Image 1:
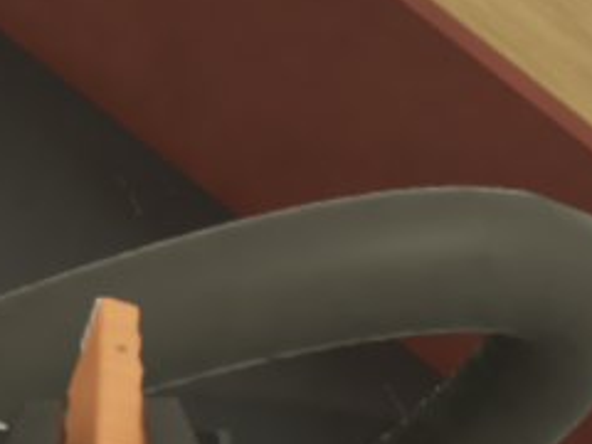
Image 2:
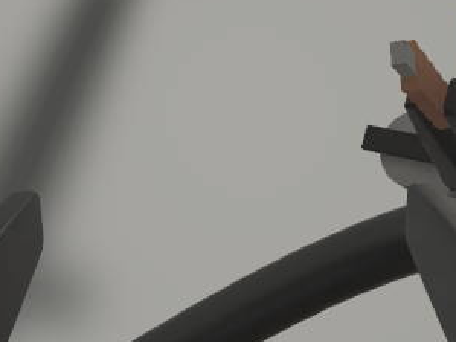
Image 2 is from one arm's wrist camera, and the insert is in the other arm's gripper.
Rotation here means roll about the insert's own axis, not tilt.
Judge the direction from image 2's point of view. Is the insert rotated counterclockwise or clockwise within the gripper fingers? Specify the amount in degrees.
Counterclockwise, 19 deg
